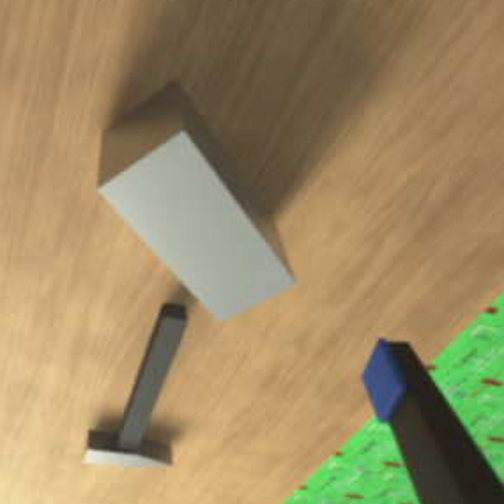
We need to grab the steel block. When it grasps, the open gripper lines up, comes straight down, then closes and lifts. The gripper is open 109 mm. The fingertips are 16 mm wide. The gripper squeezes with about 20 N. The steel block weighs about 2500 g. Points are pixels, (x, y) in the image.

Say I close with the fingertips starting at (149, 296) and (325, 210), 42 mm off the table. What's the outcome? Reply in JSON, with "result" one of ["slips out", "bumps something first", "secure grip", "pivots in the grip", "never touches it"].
{"result": "pivots in the grip"}
